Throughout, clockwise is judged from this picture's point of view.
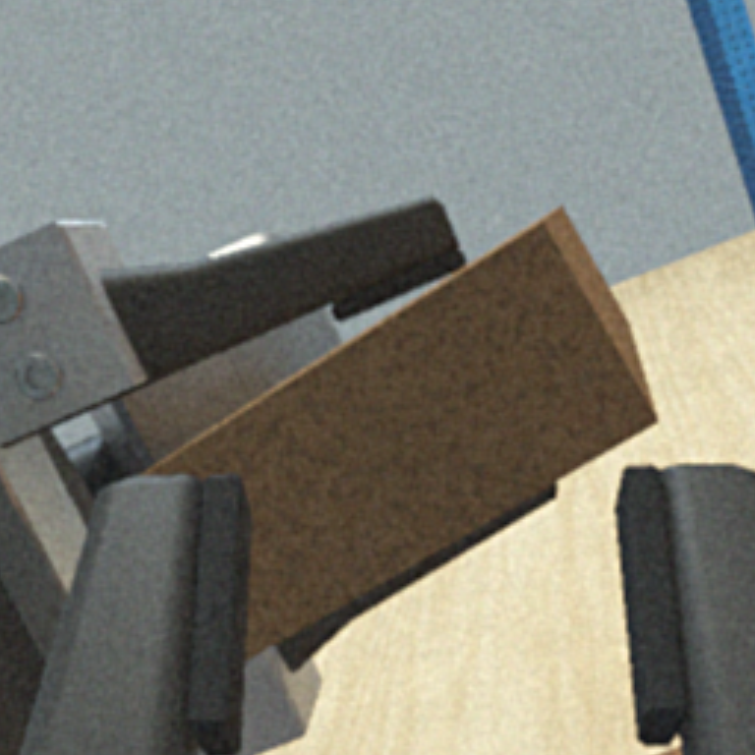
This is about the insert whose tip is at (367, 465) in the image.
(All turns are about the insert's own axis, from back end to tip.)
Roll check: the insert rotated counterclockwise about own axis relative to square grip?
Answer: Yes
